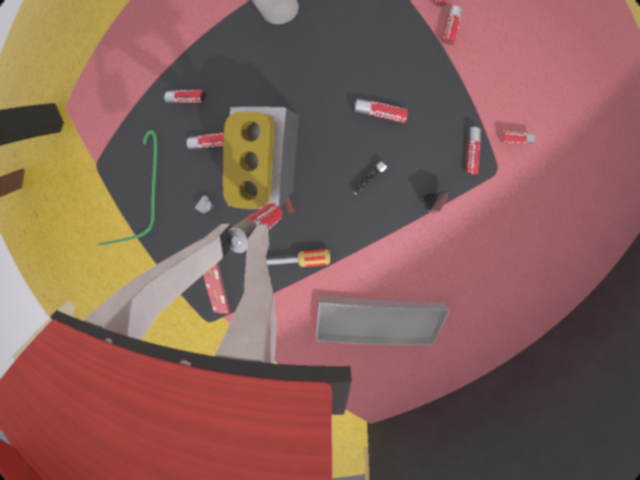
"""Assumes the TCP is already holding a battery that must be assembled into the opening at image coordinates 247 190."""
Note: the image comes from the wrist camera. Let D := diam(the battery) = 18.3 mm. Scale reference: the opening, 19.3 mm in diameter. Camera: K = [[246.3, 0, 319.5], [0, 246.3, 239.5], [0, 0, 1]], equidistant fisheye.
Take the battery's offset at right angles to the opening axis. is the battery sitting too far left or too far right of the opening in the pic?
too far right

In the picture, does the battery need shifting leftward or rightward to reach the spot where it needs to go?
It needs shifting leftward.

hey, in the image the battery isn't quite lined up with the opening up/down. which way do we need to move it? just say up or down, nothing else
up

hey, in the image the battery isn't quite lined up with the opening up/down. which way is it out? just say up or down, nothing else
down

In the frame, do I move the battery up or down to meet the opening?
up

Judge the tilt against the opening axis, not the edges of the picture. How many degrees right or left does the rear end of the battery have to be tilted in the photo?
9° right.

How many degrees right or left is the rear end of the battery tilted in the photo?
9° left.

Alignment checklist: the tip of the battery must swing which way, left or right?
left
